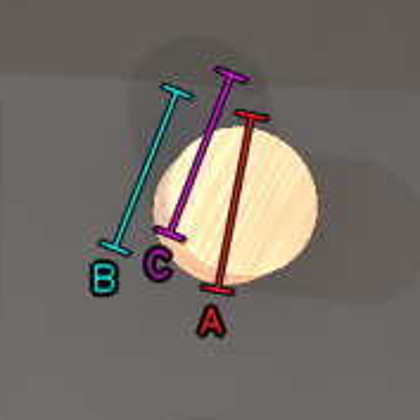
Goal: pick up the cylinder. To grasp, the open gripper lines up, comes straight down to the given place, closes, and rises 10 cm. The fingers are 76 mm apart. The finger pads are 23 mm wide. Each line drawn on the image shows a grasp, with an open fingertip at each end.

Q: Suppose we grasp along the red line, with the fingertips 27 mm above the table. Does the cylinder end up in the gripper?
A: Yes.
